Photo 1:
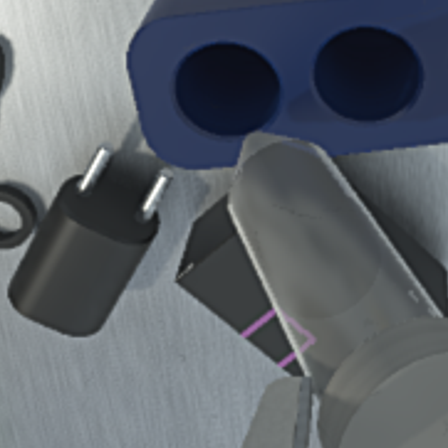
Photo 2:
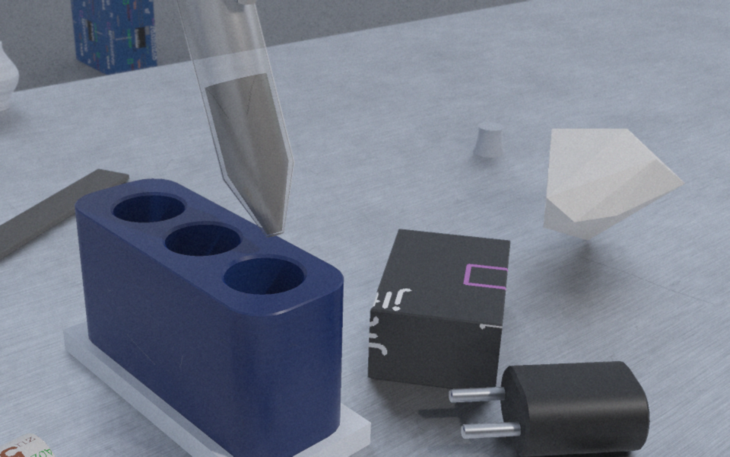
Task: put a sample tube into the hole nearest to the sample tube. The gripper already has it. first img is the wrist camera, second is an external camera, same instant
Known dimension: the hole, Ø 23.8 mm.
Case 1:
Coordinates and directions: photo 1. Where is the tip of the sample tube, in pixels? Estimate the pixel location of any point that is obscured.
(255,143)
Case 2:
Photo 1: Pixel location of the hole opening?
(227,92)
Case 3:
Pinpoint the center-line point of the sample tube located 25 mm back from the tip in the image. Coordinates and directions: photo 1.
(290,203)
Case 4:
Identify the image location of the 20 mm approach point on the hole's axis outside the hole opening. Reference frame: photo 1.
(211,141)
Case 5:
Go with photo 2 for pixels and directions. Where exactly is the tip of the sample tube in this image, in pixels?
(275,234)
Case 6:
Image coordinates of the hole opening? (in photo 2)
(264,273)
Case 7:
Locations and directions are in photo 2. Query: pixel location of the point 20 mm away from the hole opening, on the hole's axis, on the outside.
(263,212)
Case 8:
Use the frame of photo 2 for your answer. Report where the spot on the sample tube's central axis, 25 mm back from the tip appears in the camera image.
(254,154)
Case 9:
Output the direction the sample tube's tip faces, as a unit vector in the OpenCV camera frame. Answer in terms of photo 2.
[0.23, 0.96, 0.13]
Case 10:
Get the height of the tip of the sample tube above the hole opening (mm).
8
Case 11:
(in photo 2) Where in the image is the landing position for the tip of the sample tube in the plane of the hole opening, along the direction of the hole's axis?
(275,257)
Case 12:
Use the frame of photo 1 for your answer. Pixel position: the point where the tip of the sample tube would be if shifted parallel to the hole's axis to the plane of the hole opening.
(260,124)
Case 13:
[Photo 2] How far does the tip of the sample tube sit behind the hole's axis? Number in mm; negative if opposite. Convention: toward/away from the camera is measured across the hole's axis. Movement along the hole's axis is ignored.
10
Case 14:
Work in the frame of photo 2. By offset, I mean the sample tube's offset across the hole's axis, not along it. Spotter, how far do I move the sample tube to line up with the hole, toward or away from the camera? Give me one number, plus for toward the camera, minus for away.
+10 mm
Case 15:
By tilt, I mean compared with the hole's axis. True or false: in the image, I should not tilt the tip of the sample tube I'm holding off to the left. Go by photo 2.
False
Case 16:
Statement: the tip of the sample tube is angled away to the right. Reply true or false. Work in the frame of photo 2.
true
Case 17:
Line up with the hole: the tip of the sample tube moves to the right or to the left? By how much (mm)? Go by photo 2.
3 mm left
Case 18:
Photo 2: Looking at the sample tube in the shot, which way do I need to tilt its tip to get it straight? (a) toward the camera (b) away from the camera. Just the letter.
b
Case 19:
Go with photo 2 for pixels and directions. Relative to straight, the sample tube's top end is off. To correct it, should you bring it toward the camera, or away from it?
toward
